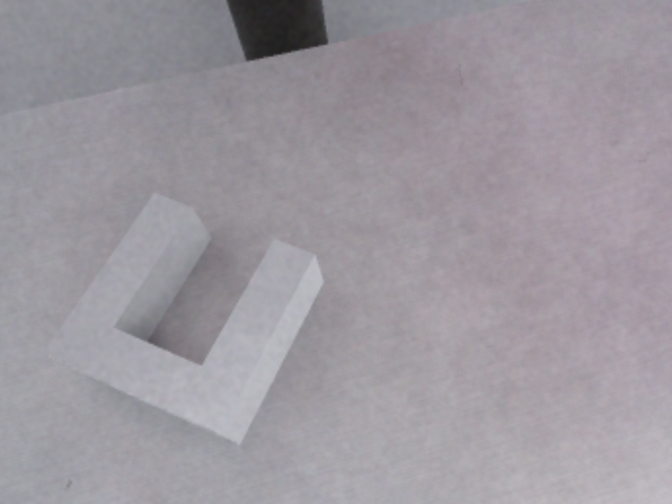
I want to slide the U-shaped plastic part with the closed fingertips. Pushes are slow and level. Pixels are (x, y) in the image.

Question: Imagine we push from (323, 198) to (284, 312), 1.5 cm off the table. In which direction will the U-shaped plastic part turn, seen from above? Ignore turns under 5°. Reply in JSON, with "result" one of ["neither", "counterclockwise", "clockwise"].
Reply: {"result": "clockwise"}

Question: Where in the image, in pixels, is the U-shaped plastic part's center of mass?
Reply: (188, 326)

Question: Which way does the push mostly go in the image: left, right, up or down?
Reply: down
